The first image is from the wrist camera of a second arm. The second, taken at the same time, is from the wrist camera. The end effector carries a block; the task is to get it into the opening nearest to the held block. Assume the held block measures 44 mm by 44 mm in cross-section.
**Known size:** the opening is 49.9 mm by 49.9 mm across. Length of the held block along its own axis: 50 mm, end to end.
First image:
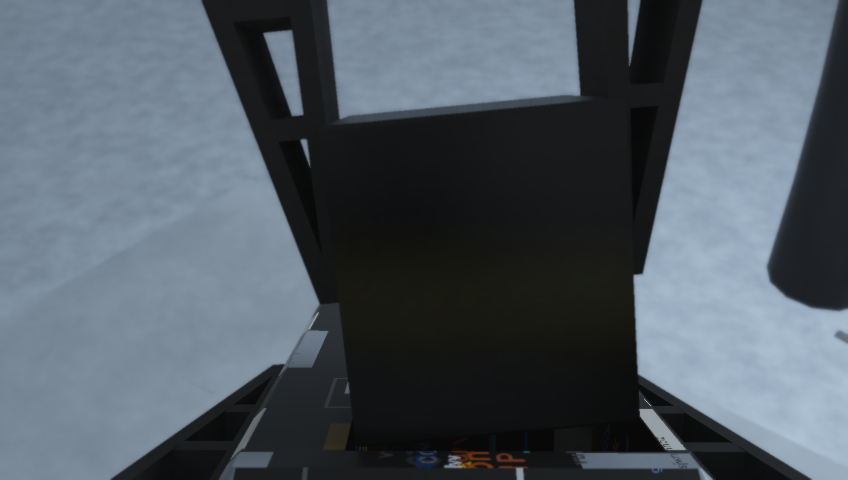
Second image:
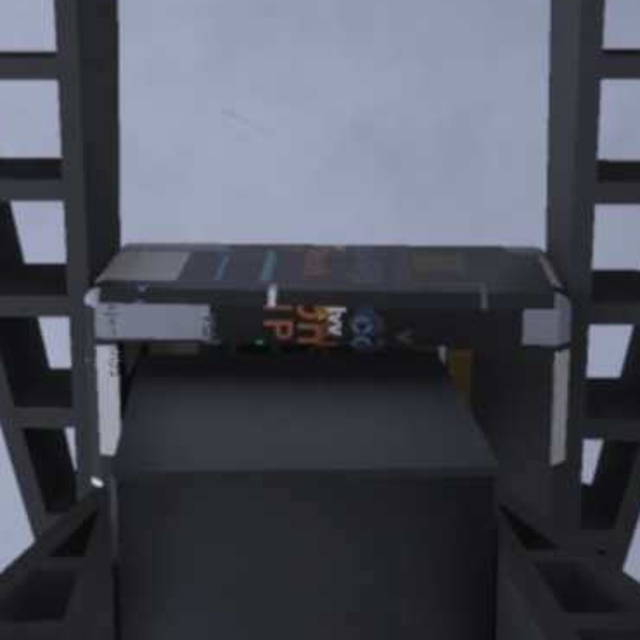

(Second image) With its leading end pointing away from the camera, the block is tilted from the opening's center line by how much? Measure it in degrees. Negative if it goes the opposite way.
4

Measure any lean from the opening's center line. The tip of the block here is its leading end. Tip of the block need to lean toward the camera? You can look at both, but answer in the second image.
Yes

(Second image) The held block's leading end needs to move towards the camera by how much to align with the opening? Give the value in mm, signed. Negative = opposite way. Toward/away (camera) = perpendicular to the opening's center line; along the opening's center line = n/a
-3

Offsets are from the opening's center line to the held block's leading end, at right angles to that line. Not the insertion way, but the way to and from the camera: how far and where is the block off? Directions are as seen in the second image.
3 mm too close to the camera

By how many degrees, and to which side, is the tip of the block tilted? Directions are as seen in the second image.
5° to the left
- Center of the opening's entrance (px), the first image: [491, 396]
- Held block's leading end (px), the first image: [485, 383]
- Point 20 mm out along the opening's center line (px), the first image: [493, 290]
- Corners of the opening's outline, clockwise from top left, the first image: [366, 356], [595, 357], [667, 451], [344, 450]
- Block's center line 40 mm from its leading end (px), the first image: [467, 165]
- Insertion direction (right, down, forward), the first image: [-0.01, 0.99, 0.14]
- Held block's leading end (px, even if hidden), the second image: [289, 491]
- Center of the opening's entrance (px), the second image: [281, 497]
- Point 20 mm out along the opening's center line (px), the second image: [272, 559]
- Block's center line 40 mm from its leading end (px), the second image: [302, 614]
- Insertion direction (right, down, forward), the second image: [0.09, -0.23, 0.97]
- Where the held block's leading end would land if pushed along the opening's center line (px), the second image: [290, 481]
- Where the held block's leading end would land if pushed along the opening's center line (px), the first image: [485, 401]
